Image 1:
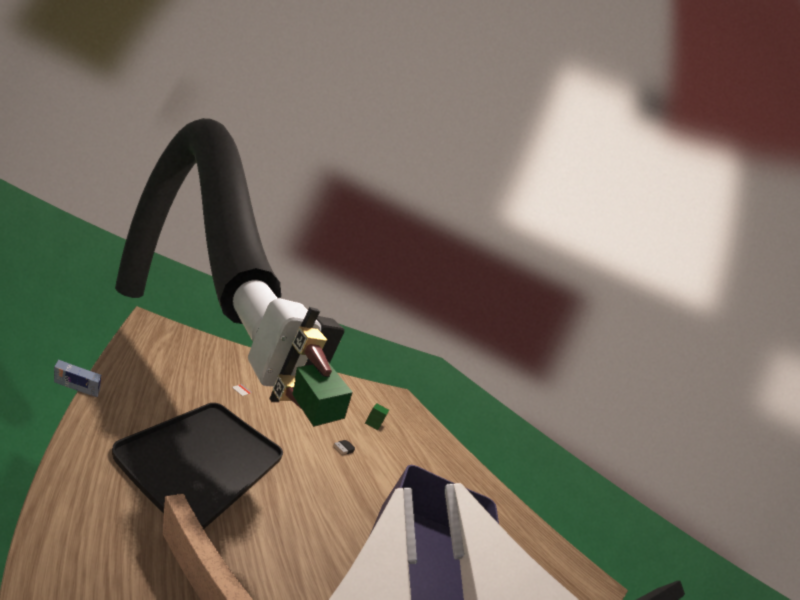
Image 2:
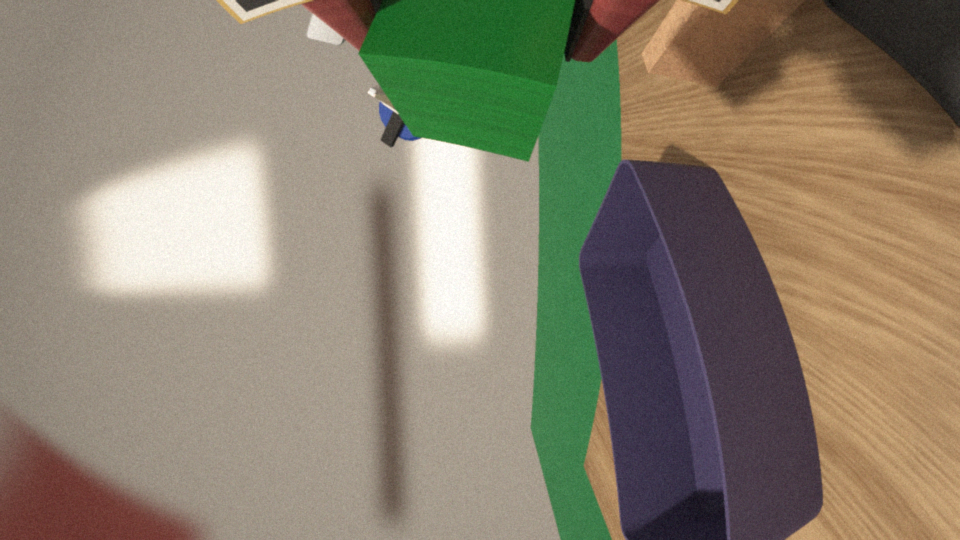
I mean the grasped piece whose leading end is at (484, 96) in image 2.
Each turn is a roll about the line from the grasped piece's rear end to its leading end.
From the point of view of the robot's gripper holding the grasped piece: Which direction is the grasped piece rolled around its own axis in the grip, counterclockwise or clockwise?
clockwise
